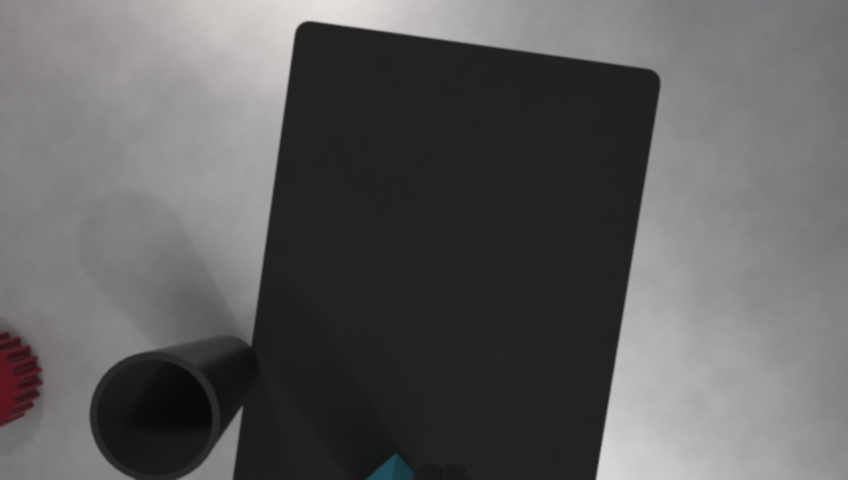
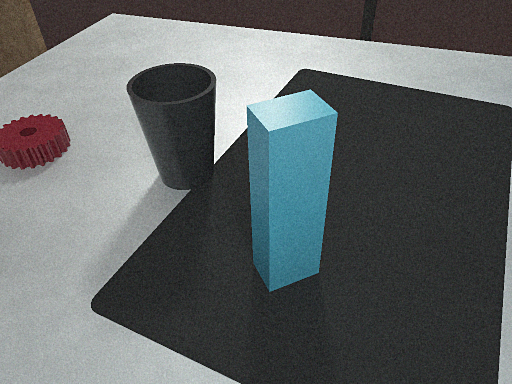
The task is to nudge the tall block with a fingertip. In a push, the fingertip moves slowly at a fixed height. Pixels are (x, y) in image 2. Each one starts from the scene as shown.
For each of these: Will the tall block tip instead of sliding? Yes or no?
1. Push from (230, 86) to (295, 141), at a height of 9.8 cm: Yes
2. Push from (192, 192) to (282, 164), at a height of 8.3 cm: Yes
